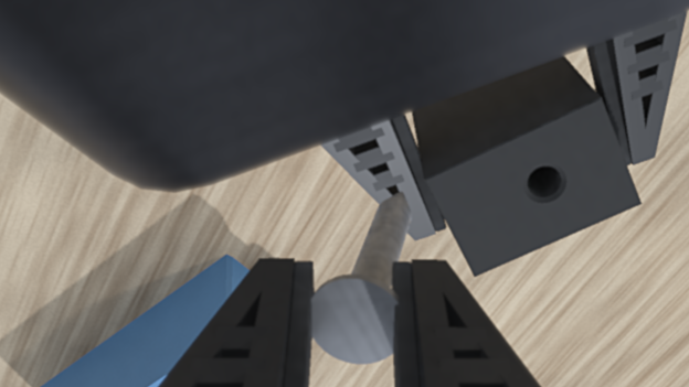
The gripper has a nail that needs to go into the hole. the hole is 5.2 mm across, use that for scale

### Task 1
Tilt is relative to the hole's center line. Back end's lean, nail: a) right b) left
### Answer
b
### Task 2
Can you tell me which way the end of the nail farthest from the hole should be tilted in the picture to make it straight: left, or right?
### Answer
Right
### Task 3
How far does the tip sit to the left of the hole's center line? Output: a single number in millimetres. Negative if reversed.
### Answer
20.1
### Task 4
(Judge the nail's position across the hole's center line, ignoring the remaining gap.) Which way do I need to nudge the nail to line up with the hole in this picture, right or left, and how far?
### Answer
Right, 20.1 mm
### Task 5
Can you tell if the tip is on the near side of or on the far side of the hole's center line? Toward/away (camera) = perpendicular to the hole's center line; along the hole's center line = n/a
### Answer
Near side
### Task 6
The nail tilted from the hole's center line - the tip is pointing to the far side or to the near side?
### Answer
Far side
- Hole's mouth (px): (545,183)
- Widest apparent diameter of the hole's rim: 35 px
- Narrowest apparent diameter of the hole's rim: 31 px
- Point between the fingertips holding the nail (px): (352,279)
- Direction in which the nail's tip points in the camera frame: [0.15, -0.44, 0.89]
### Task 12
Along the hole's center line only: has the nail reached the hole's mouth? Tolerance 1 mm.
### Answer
No
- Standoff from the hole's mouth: 9.3 mm
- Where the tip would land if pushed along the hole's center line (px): (398,168)
